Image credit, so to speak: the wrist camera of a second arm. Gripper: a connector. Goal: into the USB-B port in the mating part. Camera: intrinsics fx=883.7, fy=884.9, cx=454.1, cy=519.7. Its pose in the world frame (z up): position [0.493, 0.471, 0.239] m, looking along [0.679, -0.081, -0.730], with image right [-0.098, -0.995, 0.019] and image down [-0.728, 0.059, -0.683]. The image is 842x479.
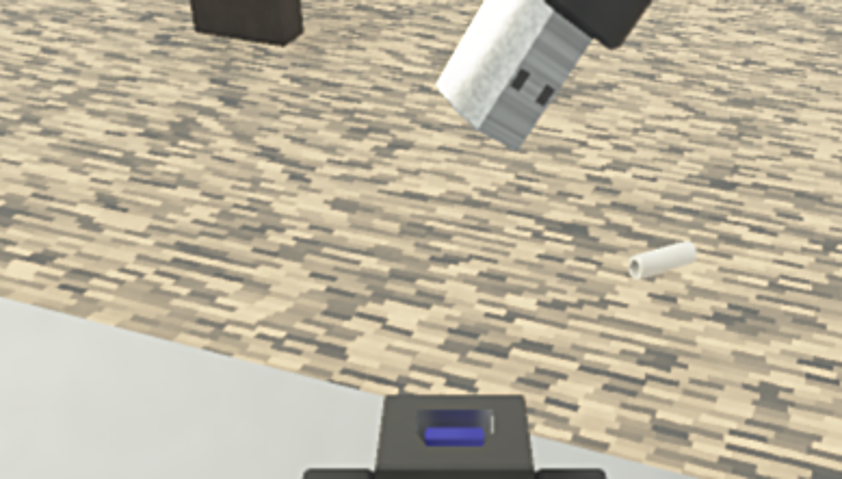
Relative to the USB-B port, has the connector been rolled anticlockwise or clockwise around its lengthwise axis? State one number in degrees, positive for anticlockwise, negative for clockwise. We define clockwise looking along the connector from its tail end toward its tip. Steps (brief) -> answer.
Across its tip, its midline runs from (450, 106) to (507, 138)
Matched to the USB-B port, that would run from (445, 97) to (513, 146)
So it's rolled about 31° anticlockwise
So: 31
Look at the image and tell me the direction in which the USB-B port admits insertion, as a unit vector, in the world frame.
[-0.19, 0.00, -0.98]
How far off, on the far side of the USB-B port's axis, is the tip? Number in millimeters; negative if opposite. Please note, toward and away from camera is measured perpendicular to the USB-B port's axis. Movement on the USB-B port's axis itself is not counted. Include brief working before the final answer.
Tip at (480, 122), USB-B port at (454, 427)
Gap along the axis ≈ 29.8 mm
Pushed straight in, it lands at (475, 395)
Its miss has a component of 32.0 px further from the camera
Scale that way ≈ 4.32 px/mm
Offset = 32.0 / 4.32 = 7.4 mm
So: 7.4
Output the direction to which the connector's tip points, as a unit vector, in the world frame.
[-0.09, 0.55, -0.83]
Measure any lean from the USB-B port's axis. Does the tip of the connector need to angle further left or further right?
Further right
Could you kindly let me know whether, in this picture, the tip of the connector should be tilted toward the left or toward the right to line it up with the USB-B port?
The tip should be tilted toward the right.
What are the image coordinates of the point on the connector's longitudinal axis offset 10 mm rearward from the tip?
(542, 25)
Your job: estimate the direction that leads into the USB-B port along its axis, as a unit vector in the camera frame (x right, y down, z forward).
[0.00, 0.81, 0.59]
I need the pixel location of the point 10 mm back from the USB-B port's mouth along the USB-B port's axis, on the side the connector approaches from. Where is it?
(454, 343)
